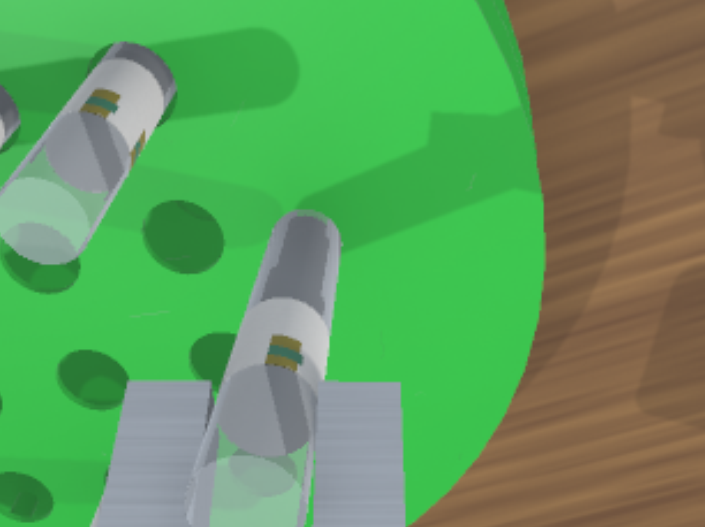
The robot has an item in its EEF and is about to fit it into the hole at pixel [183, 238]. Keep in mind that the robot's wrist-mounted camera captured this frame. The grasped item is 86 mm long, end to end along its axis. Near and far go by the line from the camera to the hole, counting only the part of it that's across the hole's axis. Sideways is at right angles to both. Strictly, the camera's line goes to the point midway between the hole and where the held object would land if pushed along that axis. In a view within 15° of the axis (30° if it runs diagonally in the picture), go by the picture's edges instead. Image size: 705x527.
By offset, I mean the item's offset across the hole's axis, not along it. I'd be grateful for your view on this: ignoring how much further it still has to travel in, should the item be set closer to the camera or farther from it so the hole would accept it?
farther
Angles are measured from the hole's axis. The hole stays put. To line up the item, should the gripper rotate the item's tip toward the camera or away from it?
Rotate the tip 11° toward the camera.
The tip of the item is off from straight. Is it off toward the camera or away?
away
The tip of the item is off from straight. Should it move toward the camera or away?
toward
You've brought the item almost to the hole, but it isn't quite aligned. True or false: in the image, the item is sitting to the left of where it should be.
False
